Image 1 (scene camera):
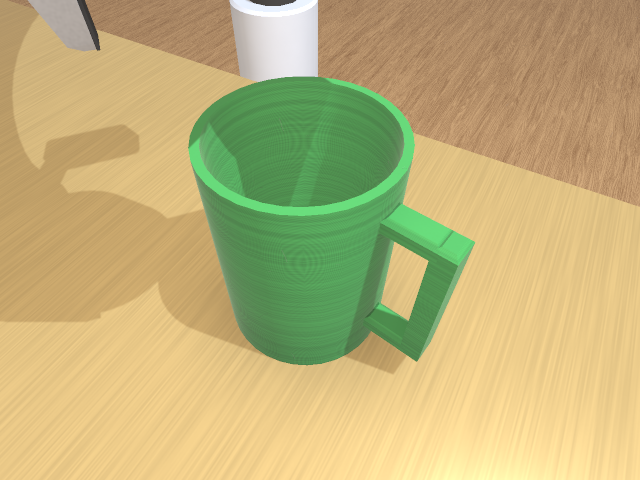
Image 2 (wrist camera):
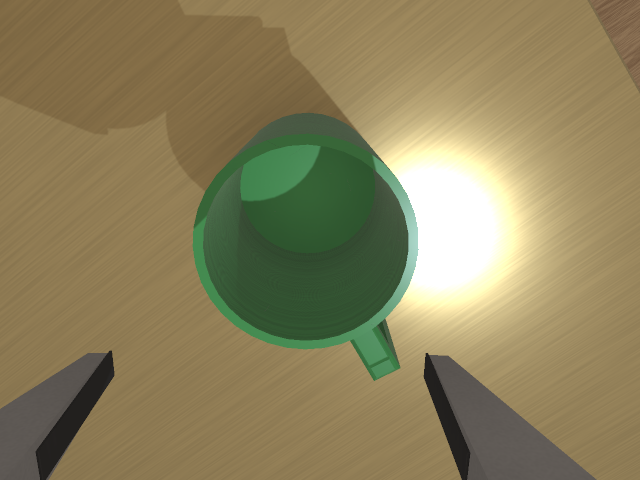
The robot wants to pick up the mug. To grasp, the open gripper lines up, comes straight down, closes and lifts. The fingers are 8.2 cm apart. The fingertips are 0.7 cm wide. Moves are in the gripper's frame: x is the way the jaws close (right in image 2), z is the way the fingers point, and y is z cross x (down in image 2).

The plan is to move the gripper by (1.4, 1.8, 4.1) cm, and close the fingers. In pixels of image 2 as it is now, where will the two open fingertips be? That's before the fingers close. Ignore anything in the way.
(201, 349) and (437, 351)

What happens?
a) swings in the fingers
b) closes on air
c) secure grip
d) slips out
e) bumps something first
b

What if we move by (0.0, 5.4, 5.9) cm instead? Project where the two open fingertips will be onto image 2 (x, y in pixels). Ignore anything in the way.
(179, 406) and (384, 407)

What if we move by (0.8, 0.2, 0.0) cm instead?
(146, 369) and (455, 371)

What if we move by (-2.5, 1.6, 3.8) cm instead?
(85, 345) and (326, 347)
